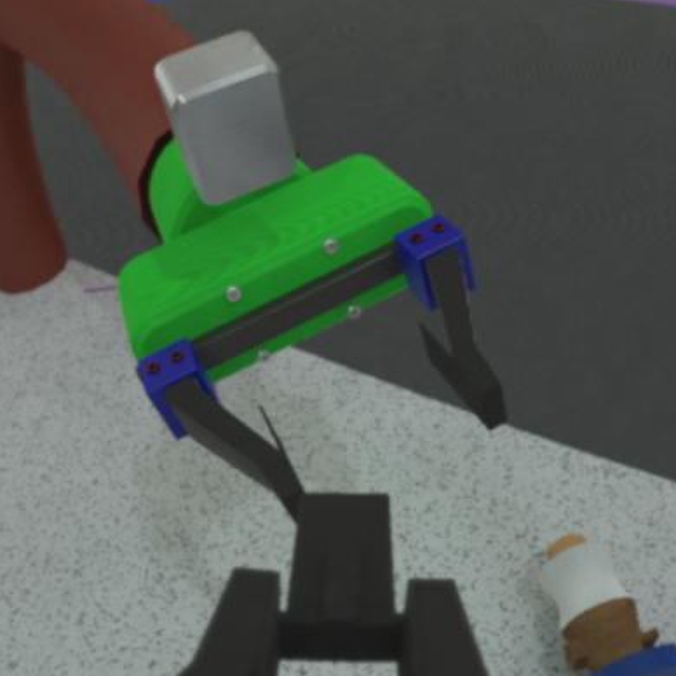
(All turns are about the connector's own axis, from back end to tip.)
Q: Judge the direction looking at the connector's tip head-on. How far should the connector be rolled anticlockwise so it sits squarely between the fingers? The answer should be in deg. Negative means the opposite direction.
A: 3
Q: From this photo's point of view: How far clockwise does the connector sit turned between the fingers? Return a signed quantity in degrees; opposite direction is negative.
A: -3
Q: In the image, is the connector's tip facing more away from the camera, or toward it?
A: Away
